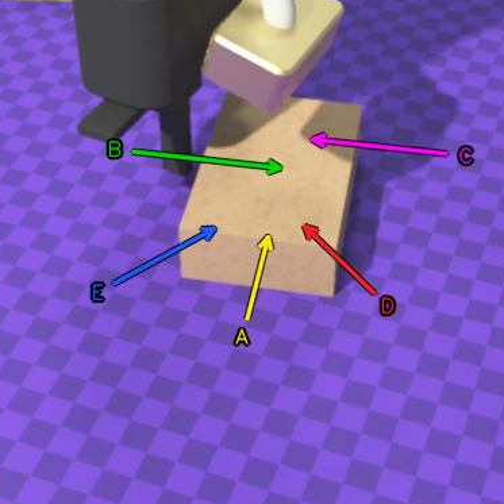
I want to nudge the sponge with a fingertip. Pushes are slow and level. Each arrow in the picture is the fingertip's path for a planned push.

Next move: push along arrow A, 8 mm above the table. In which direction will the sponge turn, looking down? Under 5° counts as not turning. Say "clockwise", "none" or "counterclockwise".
none
